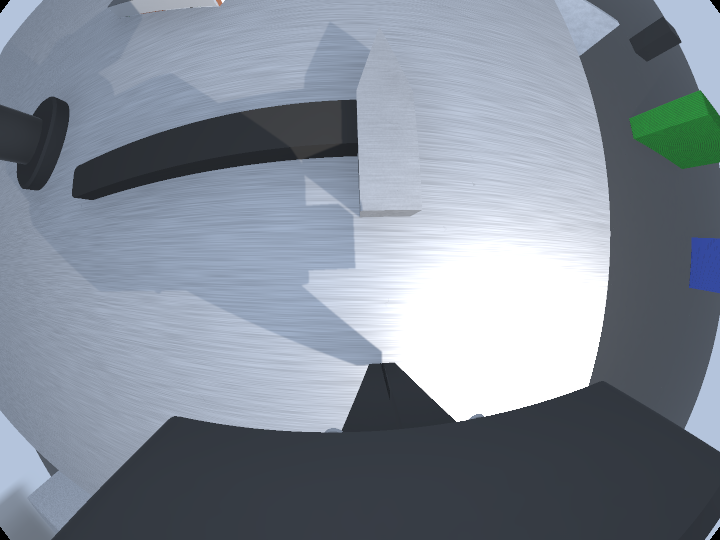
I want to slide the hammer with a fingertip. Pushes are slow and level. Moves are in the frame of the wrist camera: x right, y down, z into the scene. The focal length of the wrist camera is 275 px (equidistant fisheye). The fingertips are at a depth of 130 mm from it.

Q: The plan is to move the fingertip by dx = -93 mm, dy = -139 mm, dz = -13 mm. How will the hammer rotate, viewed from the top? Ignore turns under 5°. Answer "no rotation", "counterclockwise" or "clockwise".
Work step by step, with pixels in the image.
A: The push goes from (381, 368) to (210, 105).
In the image, it goes mostly up.
The center of mass is at (356, 132). Projected to the push's height, it's at (356, 137).
The push's line passes left of the center of mass.
Pushing up, left of the center of mass, turns it clockwise.
Answer: clockwise

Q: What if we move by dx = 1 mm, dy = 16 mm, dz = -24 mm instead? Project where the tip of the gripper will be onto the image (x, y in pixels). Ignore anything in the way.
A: (387, 420)
